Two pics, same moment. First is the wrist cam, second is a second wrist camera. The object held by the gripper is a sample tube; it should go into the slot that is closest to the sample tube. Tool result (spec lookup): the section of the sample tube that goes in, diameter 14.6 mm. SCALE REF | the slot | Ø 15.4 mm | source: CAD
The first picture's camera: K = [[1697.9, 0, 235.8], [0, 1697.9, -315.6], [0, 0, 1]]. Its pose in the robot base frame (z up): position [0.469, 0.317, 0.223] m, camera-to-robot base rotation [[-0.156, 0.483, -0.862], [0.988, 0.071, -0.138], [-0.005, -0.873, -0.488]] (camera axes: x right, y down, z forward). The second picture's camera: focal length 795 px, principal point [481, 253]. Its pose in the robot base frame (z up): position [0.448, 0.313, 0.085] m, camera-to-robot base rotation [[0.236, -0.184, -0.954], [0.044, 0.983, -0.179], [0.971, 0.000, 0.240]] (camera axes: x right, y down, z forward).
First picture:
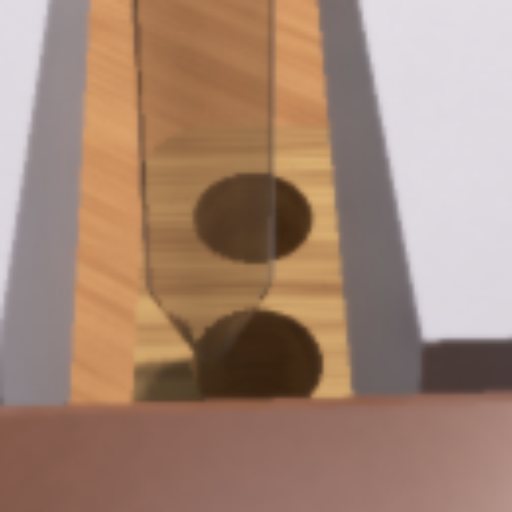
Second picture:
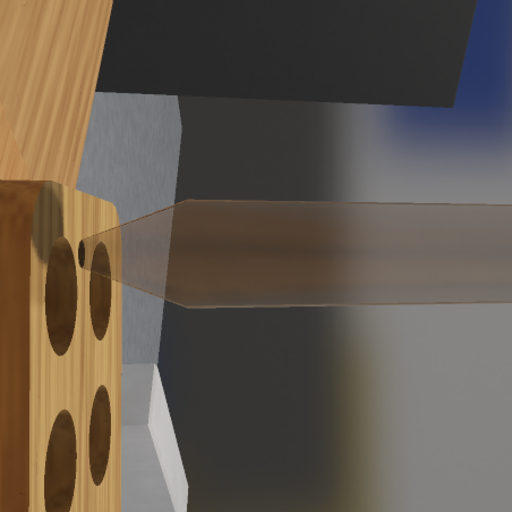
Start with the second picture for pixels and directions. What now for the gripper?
Shift the sample tube 0.55 cm toward the bottom of the picture. Then guide it straight in.
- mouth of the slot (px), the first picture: [257, 362]
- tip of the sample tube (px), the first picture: [210, 350]
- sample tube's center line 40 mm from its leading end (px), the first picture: [205, 90]
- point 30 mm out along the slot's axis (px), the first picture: [257, 174]
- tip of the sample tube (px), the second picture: [81, 253]
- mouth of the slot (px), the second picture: [62, 296]
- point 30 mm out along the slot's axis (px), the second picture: [299, 293]
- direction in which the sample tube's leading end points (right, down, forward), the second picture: [-0.97, 0.00, -0.24]
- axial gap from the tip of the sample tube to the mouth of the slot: 0.23 cm
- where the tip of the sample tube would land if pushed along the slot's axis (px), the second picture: [62, 253]
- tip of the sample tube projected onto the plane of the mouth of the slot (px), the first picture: [210, 363]
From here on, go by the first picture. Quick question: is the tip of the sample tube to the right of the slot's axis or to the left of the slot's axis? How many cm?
left, 0.55 cm
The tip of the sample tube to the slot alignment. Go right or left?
right
